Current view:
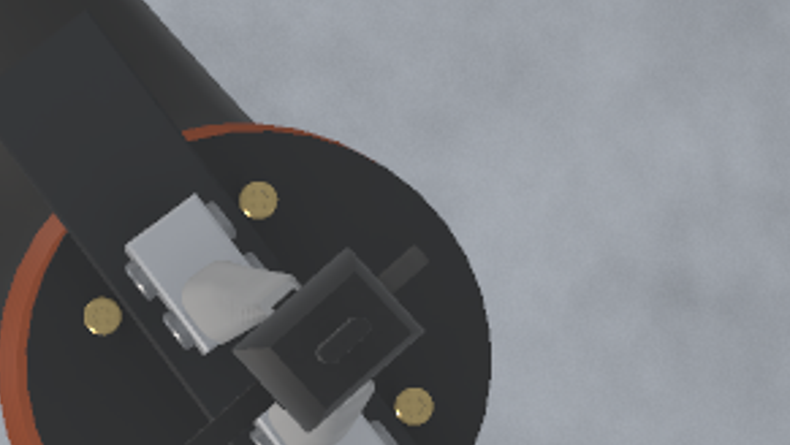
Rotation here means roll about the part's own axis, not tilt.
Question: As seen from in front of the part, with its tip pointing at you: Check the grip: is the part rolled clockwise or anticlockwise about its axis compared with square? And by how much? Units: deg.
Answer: 5° anticlockwise
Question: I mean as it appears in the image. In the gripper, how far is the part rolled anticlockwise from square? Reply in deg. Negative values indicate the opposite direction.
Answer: 5
